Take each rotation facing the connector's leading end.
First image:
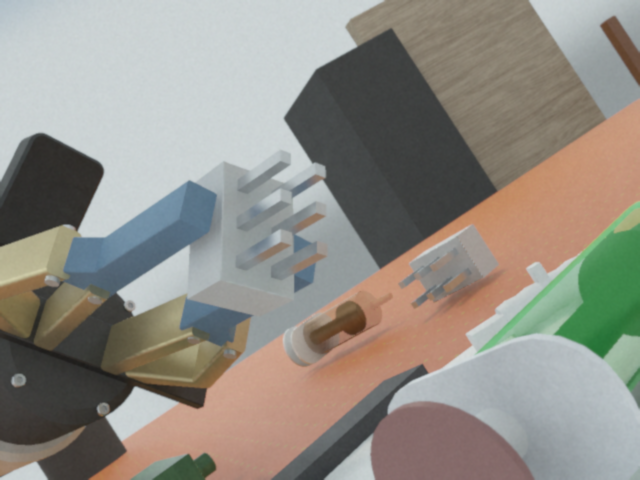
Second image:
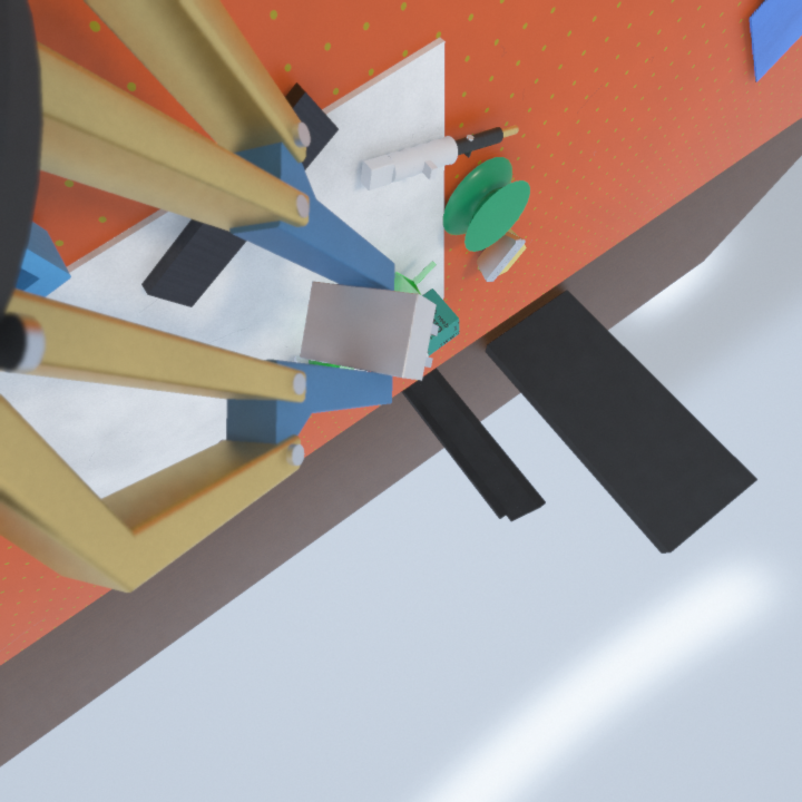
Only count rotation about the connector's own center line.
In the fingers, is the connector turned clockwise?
No

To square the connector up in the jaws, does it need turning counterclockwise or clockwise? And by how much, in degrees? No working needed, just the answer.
10 deg clockwise
